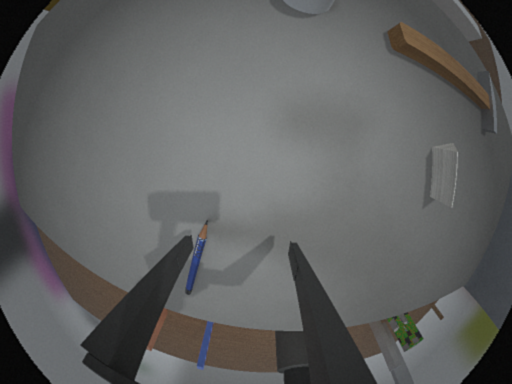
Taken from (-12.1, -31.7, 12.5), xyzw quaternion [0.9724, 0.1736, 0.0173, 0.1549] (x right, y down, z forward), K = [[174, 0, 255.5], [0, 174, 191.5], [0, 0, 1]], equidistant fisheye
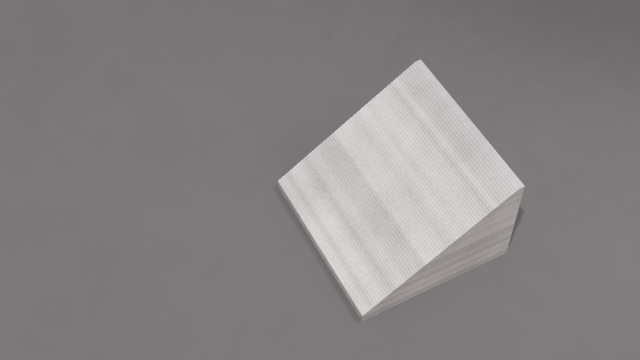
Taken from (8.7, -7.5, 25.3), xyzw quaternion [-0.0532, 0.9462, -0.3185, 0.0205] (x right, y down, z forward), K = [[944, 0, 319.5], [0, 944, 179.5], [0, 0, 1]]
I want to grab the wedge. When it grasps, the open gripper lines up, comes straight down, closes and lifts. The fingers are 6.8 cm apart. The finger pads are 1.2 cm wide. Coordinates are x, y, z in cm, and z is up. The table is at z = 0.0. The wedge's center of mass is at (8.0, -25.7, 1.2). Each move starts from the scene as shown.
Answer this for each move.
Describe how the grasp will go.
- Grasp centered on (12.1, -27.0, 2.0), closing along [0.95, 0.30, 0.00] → A finger hits the wedge on the way in.
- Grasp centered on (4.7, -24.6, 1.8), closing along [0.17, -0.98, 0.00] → It slips out as the fingers close.
